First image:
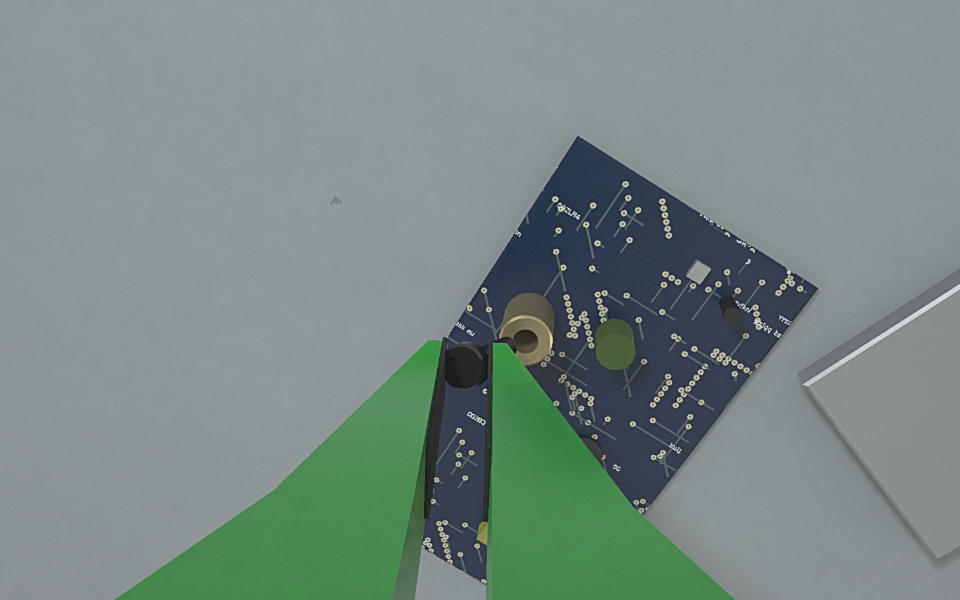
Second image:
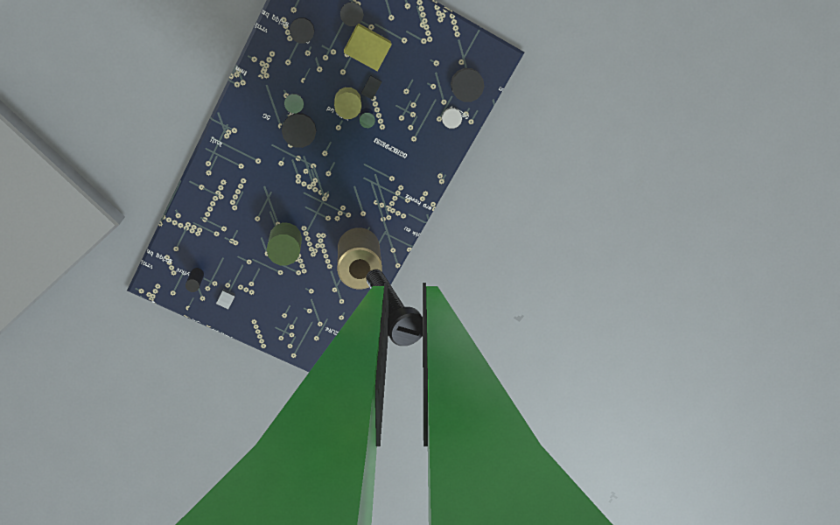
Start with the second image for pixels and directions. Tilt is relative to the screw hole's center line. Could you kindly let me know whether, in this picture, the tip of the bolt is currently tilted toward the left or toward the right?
The tip is tilted toward the left.

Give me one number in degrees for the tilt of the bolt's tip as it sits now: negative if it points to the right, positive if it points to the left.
+16°

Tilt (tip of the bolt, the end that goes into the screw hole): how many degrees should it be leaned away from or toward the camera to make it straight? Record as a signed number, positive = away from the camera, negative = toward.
11°

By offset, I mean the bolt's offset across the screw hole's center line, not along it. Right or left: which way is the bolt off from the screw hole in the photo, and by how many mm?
Right, 3 mm

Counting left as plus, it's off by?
-3 mm
